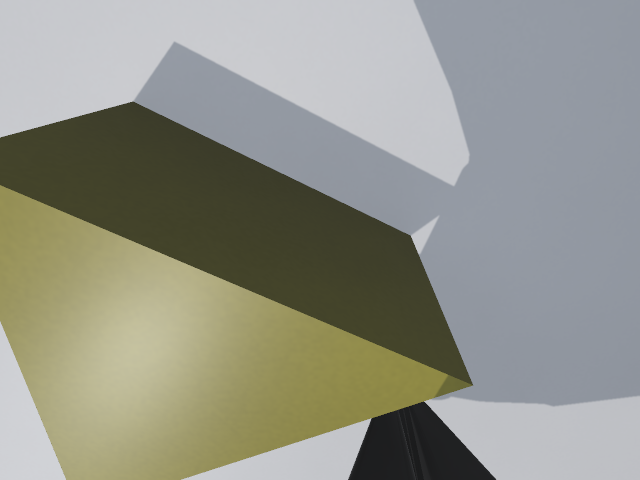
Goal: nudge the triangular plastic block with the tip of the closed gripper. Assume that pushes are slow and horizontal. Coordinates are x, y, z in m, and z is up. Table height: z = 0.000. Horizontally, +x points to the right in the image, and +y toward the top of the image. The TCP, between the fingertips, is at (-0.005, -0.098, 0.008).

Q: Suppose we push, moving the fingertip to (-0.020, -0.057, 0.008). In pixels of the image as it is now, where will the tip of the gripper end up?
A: (336, 241)

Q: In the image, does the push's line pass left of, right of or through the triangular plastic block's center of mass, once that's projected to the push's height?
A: Right of it

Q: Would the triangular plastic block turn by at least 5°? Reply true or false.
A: true

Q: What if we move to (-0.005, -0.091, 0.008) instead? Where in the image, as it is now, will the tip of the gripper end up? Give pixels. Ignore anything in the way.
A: (402, 387)

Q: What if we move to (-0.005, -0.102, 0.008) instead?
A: (397, 425)

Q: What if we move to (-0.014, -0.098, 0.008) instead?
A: (359, 409)
